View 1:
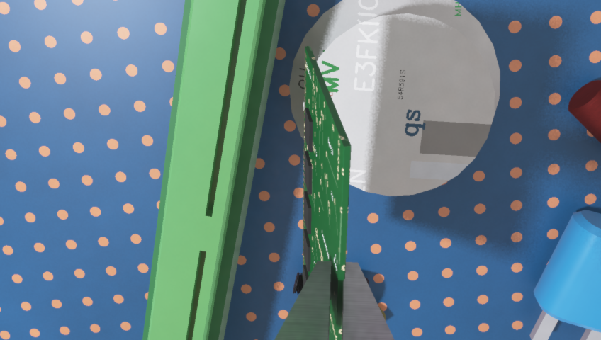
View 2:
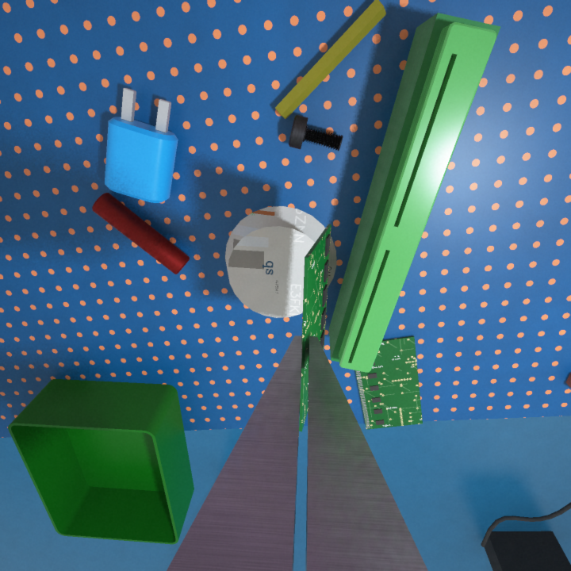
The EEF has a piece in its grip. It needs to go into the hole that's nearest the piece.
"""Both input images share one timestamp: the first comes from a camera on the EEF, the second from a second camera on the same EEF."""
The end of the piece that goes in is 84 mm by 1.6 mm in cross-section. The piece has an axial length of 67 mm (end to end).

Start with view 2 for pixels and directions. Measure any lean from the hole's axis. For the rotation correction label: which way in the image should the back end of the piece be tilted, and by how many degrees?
Right, 8°
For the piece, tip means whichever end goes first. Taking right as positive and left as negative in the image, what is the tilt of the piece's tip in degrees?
8°
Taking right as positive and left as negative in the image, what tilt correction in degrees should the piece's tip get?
-8°
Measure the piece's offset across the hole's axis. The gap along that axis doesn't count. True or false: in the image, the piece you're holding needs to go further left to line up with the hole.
False
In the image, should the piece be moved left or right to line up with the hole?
Right
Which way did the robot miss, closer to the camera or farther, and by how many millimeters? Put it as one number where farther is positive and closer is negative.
-23 mm
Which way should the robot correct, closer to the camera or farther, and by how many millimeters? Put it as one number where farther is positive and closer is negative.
+23 mm
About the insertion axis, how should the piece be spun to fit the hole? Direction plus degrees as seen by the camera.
CW 11°
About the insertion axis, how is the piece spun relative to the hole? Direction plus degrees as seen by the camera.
CCW 11°
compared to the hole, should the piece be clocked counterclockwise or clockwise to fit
clockwise
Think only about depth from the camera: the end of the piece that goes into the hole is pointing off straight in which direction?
Away from the camera
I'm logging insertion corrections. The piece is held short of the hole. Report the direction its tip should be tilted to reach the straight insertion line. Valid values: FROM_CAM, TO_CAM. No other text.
TO_CAM
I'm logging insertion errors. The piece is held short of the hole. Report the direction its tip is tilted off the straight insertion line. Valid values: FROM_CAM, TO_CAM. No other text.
FROM_CAM
